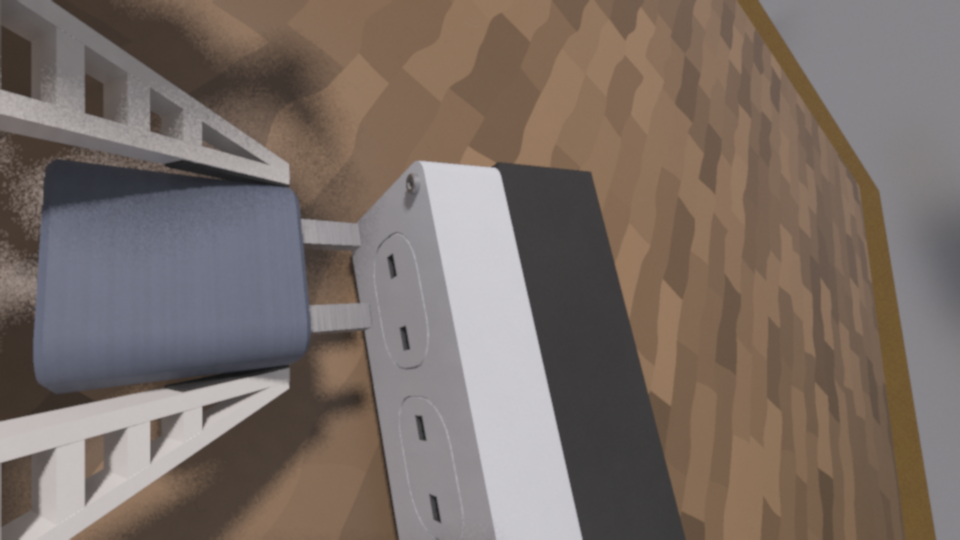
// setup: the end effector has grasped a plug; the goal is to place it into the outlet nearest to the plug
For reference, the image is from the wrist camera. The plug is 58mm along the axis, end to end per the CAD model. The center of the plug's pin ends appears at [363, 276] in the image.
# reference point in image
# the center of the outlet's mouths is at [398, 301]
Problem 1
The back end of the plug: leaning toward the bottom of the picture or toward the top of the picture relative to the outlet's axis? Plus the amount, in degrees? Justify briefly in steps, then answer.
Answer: Tip at [363, 276]
50 mm back along its center line: [109, 276]
If it were straight, that would be at [111, 297]
The difference has a component of 20.6 px toward the top of the picture
At about 5.24 px/mm, that's 20.6 / 5.24 = 3.9 mm
Its back end leans asin(3.9 / 50) = 4° that way, so its tip points toward the bottom of the picture
Final answer: 4° up

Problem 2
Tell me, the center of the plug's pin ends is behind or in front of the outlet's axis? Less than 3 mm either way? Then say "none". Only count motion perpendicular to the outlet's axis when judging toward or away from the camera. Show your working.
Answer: Tip at [363, 276], outlet at [398, 301]
Gap along the axis ≈ 12.7 mm
Pushed straight in, it lands at [407, 272]
Its miss has a component of 12.2 px toward the viewer
Scale that way ≈ 1.48 px/mm
Offset = 12.2 / 1.48 = 8.2 mm
Final answer: in front

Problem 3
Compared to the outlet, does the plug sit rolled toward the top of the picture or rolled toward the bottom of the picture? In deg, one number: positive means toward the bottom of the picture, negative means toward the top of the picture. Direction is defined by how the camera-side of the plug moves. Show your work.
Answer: Across its tip, its midline runs from [357, 226] to [370, 328]
Matched to the outlet, that would run from [358, 225] to [368, 329]
So it's rolled about 4° toward the top of the picture
Final answer: -4

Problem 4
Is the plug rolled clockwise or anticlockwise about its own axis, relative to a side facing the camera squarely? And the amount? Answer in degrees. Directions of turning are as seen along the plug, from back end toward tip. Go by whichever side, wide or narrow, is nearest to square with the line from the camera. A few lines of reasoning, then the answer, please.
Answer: Across its tip, its midline runs from [357, 226] to [370, 328]
Square to the camera, that would run from [363, 222] to [363, 329]
So it's rolled about 18° anticlockwise
Final answer: 18° anticlockwise

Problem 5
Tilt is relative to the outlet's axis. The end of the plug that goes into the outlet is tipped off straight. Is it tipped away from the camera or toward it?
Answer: away

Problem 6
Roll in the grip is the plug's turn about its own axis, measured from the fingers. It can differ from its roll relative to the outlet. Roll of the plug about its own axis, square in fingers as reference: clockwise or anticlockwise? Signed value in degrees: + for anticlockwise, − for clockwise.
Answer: 18
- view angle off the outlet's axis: 66°
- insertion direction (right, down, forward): [0.80, -0.08, 0.59]
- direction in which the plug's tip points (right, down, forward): [0.77, 0.00, 0.64]
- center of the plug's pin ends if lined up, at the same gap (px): [356, 307]
